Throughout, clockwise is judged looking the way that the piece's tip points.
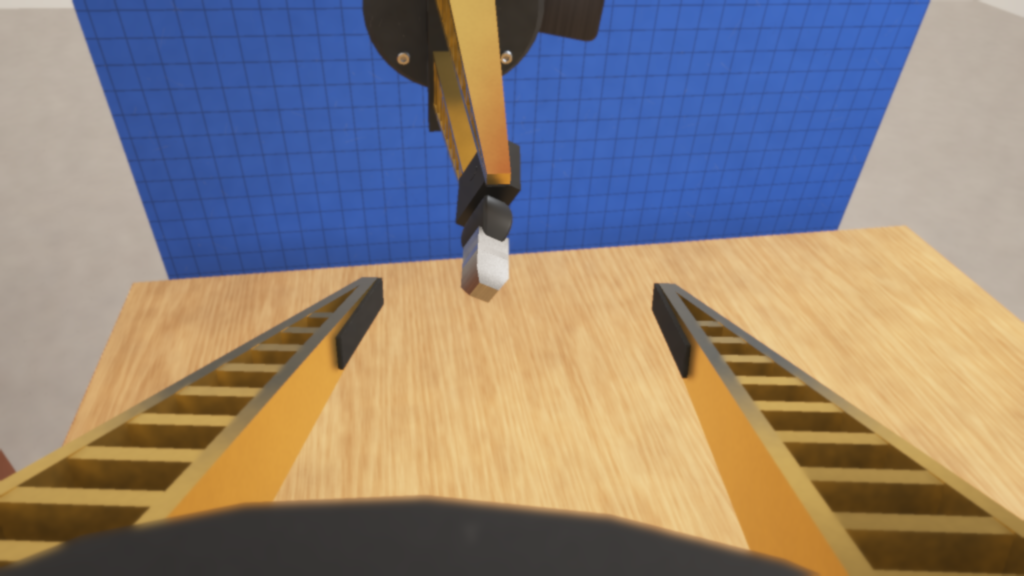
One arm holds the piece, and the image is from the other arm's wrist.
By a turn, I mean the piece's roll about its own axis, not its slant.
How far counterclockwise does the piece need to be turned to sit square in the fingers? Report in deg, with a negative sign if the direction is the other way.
-26

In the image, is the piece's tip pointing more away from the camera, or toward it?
toward

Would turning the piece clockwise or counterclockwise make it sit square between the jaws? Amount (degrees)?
clockwise, 26°
